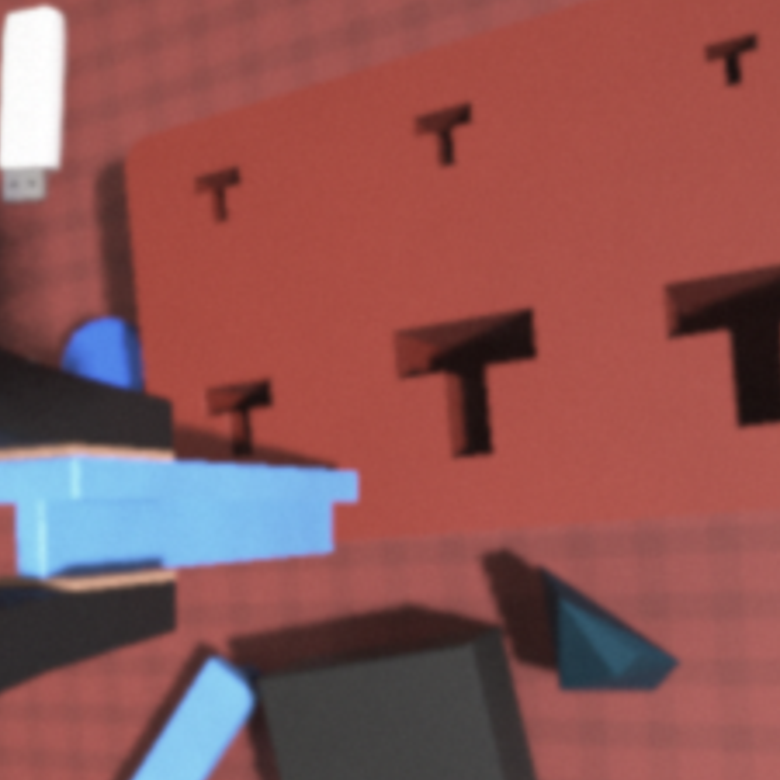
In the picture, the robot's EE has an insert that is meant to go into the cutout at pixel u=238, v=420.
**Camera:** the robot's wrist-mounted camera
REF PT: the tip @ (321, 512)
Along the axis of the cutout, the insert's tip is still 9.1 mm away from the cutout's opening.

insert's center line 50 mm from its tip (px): (186, 515)
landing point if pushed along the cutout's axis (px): (337, 510)
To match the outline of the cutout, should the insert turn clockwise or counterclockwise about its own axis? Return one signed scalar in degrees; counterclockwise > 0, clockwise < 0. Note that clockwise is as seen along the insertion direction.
+4
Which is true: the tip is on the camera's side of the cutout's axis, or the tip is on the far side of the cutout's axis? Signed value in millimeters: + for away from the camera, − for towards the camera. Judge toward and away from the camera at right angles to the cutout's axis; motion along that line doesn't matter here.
-22
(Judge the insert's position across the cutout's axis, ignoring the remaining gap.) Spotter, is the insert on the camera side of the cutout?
Yes
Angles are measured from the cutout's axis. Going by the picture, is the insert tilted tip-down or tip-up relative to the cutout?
tip-down
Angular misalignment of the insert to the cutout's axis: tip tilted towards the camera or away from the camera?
towards
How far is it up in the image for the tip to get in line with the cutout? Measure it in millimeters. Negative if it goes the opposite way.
+18
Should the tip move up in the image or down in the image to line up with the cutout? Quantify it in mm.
up, 18 mm
